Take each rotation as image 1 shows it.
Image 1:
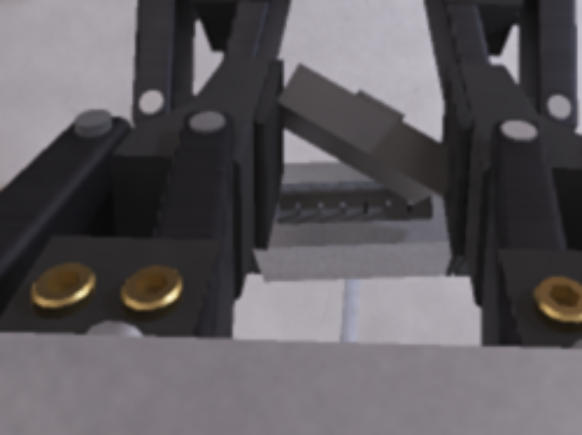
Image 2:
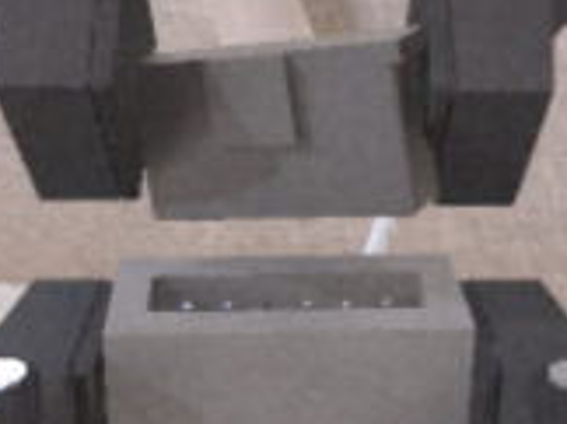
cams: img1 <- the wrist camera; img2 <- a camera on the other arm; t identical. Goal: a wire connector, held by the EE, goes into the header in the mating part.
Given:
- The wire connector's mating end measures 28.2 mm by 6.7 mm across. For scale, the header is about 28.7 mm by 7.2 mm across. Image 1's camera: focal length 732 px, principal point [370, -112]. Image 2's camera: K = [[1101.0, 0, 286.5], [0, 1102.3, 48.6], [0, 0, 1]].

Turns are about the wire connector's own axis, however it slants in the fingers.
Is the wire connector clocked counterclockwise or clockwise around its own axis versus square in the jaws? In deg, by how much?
clockwise, 25°
